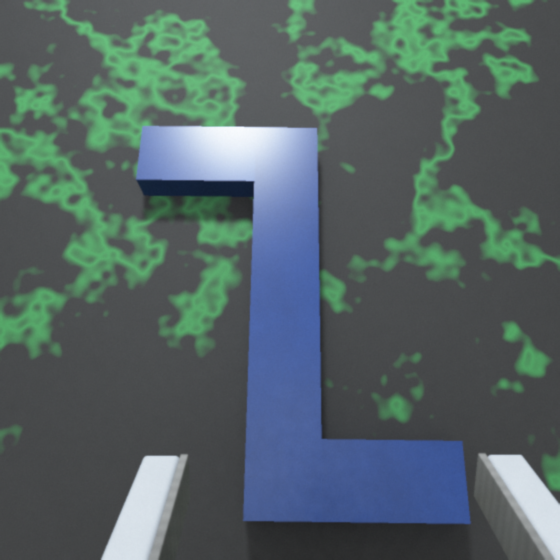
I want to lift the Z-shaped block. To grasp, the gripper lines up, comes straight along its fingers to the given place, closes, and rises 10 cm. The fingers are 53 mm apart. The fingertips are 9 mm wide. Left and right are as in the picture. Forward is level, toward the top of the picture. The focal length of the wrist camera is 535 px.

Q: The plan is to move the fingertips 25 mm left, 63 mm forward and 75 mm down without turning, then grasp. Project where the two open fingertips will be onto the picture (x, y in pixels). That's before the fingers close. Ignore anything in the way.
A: (163, 287) and (311, 287)

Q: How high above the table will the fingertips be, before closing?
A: 32 mm

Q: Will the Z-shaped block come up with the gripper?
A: No

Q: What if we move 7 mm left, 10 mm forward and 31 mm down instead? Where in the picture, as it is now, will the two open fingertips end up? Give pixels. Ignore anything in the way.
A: (182, 430) and (397, 429)

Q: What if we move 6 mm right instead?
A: (220, 475) and (506, 474)

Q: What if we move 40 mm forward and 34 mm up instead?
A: (169, 196) and (519, 196)

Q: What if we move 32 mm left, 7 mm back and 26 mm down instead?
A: (61, 510) and (296, 509)
